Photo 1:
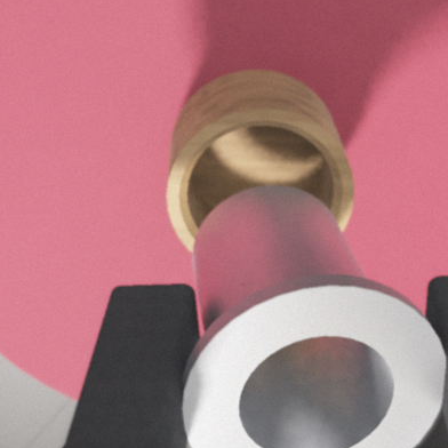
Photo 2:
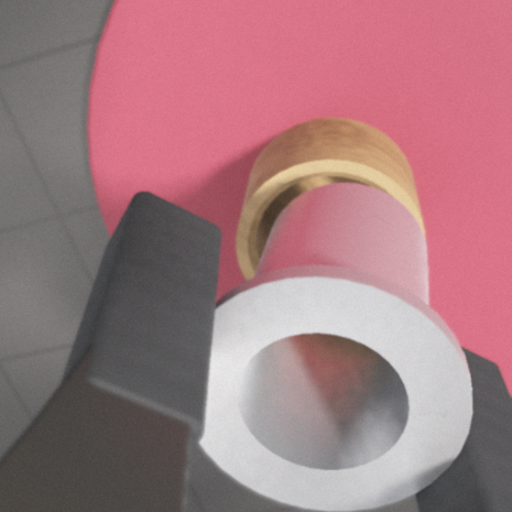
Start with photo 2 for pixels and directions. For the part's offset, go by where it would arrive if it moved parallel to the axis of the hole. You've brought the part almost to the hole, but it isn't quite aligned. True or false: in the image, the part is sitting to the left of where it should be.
False
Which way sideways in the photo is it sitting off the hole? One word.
right
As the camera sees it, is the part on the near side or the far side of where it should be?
the near side
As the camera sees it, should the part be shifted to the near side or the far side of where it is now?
the far side
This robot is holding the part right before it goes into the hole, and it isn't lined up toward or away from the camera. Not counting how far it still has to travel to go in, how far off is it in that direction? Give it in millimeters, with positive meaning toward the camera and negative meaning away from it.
+3 mm
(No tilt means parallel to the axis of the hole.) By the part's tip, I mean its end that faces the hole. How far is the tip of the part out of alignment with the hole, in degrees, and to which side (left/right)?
5 degrees, right
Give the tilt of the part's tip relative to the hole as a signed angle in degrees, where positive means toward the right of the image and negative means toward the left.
+5°
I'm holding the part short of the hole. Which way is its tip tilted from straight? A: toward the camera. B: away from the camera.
B
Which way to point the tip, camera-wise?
Toward the camera.
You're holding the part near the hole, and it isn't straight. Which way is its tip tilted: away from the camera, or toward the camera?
away
